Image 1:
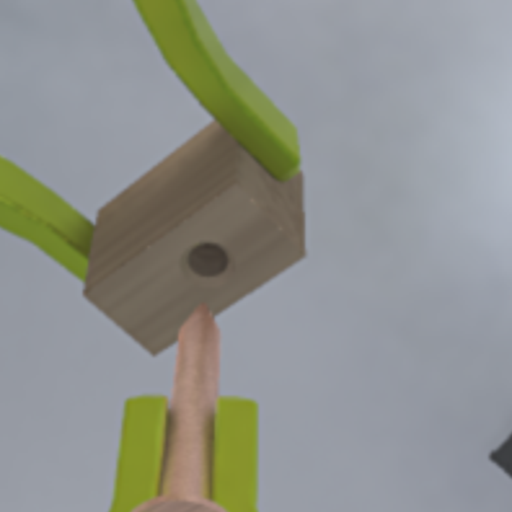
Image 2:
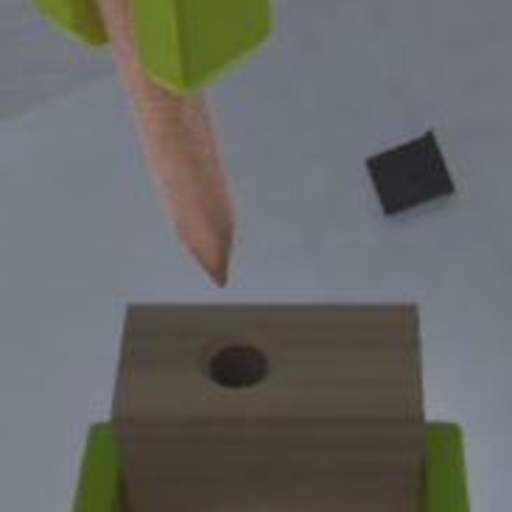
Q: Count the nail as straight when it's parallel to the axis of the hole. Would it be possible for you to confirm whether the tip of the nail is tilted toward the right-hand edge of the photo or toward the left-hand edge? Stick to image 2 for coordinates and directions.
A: It is tilted toward the right-hand edge.
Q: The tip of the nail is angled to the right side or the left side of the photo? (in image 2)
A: It is angled to the right side.
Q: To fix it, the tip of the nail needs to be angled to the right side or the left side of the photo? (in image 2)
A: It needs to be angled to the left side.
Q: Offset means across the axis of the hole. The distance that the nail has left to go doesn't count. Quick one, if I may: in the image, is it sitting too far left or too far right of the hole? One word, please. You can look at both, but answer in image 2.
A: left
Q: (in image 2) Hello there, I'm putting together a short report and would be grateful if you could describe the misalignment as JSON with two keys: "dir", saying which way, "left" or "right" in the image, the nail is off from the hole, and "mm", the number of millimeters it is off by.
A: {"dir": "left", "mm": 1}
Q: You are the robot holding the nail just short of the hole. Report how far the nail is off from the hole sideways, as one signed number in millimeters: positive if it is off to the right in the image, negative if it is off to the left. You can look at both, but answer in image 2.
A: -1 mm
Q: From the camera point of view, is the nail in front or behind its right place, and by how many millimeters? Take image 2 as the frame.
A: In front, 1 mm
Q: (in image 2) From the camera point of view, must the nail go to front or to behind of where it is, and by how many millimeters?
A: To behind, 1 mm
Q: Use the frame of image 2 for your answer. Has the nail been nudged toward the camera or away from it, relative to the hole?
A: Toward it
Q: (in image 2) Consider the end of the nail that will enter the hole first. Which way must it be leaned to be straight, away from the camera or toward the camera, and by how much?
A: Toward the camera, 7°
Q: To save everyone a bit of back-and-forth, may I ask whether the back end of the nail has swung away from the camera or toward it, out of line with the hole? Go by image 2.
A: Toward
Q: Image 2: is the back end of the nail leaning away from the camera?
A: no
